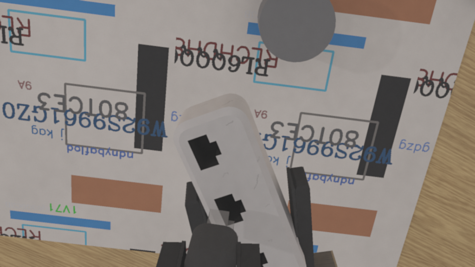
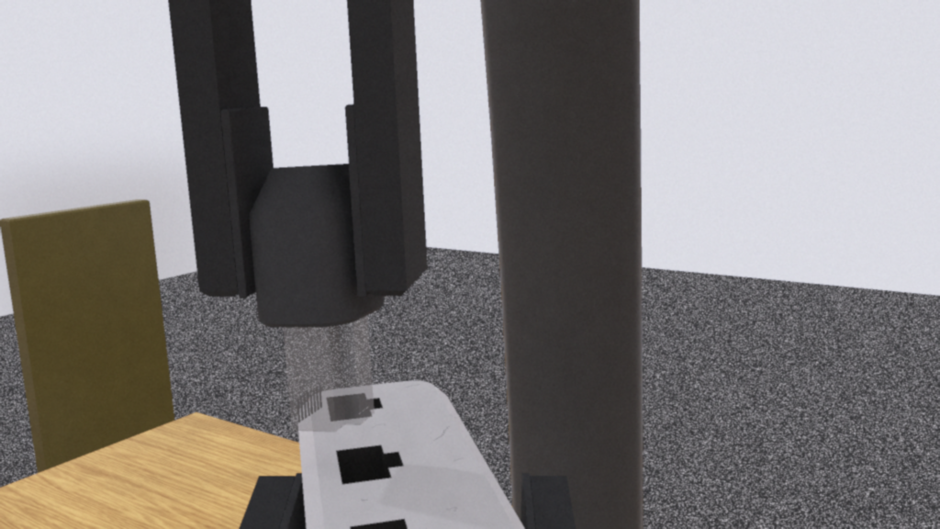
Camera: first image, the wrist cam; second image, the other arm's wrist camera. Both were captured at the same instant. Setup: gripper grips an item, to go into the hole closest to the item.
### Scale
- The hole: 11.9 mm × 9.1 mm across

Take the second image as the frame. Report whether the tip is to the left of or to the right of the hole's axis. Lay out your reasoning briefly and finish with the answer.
Tip at x=331, y=418, hole at x=362, y=463
Gap along the axis ≈ 7.4 mm
Pushed straight in, it lands at x=335, y=467
Its miss has a component of 27.2 px to the left
Scale that way ≈ 7.0 px/mm
Offset = 27.2 / 7.0 = 3.9 mm
Answer: Left

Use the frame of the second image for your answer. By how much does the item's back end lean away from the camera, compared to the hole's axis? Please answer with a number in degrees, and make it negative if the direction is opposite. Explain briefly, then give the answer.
Tip at x=331, y=418
30 mm back along its center line: x=315, y=208
If it were straight, that would be at x=315, y=210
The difference has a component of 2.2 px further from the camera
At about 0.95 px/mm, that's 2.2 / 0.95 = 2.3 mm
Its back end leans asin(2.3 / 30) = 4° that way, so its tip points nearer to the camera
Answer: 4

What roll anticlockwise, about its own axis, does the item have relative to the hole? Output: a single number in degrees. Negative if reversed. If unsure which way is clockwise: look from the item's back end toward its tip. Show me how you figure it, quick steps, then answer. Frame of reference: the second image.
Across its tip, its midline runs from x=304, y=418 to x=360, y=419
Matched to the hole, that would run from x=300, y=422 to x=362, y=415
So it's rolled about 29° clockwise
Answer: -29
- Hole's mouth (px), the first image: x=228, y=210
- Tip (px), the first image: x=217, y=224
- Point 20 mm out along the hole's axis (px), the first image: x=226, y=243
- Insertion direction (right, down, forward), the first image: [0.02, -0.37, 0.93]
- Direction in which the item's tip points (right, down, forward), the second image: [0.06, 0.99, 0.12]
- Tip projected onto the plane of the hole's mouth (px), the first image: x=218, y=213
